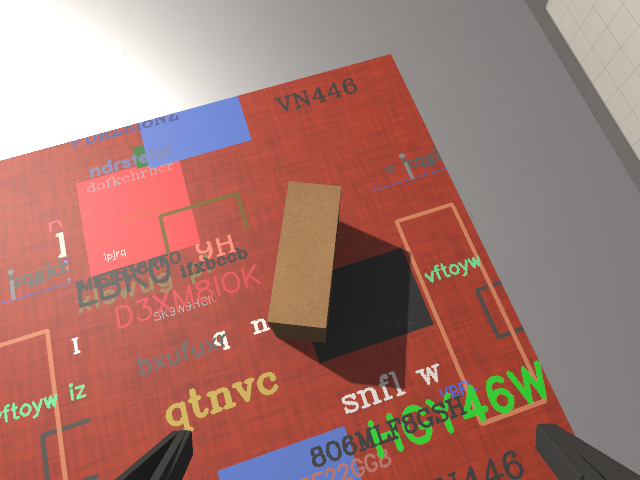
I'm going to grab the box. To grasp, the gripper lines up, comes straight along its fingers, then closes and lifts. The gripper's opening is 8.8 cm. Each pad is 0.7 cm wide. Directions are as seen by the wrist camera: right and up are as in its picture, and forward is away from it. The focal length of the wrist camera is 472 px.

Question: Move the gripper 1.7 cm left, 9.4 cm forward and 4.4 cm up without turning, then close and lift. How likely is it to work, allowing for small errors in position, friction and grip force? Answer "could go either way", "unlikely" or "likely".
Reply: could go either way

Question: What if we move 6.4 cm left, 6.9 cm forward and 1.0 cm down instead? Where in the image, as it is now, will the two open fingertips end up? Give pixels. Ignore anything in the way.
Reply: [80, 394] and [299, 390]

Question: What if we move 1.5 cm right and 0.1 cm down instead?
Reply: [249, 447] and [592, 440]
